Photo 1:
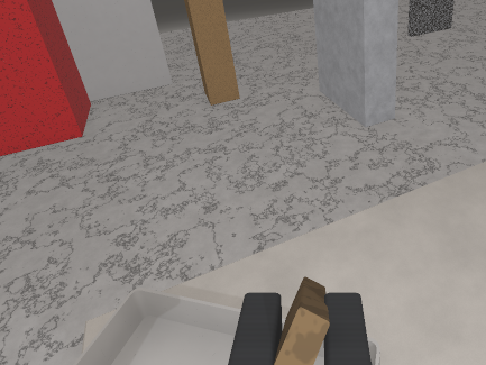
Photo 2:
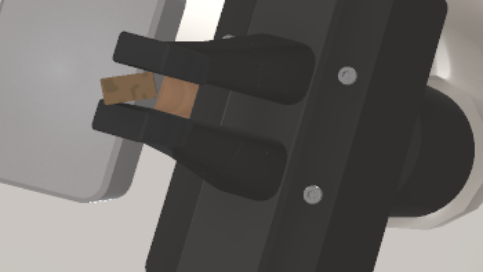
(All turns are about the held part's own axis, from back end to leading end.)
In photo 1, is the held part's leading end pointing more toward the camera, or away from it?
Away
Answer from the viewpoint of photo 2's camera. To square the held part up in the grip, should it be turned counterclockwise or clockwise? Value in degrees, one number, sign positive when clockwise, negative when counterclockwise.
25
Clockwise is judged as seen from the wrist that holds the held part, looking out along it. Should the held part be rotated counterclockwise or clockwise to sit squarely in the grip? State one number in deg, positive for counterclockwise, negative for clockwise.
25
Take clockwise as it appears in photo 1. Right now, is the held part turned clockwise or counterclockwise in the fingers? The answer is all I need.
Clockwise
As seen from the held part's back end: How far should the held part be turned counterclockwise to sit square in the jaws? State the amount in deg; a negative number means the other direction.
25
